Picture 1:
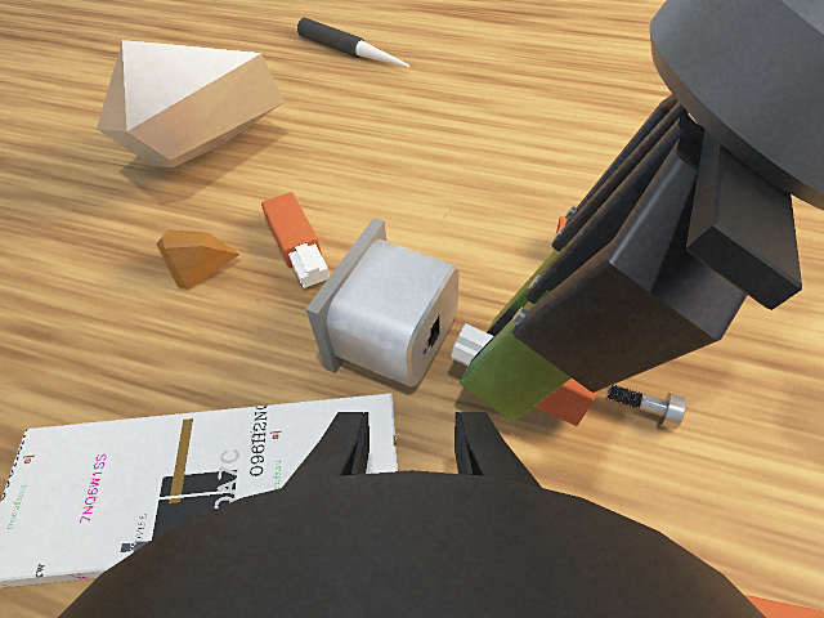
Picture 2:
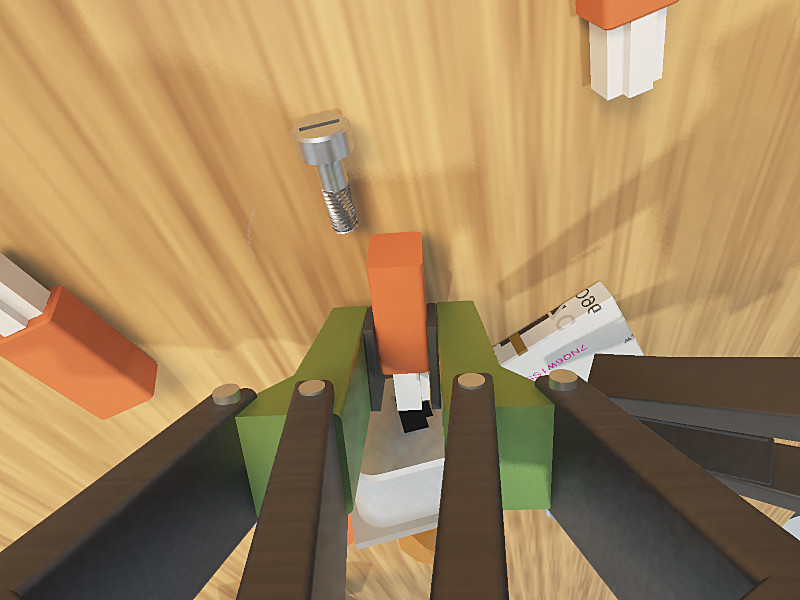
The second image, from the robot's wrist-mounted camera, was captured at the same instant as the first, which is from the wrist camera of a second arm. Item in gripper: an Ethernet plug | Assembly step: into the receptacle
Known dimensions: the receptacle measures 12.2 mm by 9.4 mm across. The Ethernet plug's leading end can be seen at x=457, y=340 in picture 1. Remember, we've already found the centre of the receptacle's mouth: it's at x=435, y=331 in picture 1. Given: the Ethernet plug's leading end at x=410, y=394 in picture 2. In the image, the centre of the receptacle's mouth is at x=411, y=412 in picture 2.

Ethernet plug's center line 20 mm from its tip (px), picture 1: x=512, y=366
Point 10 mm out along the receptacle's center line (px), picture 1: x=461, y=342
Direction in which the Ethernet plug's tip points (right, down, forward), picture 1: [-0.89, -0.41, 0.19]
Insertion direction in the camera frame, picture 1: [-0.89, -0.33, 0.30]
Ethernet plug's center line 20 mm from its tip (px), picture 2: x=404, y=340
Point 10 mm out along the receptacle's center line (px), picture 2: x=409, y=392
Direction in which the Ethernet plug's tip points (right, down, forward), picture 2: [0.08, 0.80, 0.59]
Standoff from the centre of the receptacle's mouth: 8.6 mm
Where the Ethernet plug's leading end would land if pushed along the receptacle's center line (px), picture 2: x=411, y=412
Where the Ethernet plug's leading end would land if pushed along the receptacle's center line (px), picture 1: x=435, y=332

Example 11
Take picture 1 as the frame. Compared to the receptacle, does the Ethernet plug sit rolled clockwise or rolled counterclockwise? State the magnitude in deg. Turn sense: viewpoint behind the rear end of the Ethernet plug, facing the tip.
14° clockwise

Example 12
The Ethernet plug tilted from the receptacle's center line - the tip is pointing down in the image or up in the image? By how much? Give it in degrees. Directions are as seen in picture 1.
4° up

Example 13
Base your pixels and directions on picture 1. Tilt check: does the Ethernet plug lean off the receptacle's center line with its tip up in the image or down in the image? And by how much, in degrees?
4° up

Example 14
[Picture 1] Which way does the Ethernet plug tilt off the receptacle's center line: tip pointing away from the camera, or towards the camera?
Towards

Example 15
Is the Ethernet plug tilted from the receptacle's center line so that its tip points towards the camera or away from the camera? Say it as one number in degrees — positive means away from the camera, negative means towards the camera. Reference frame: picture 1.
-6
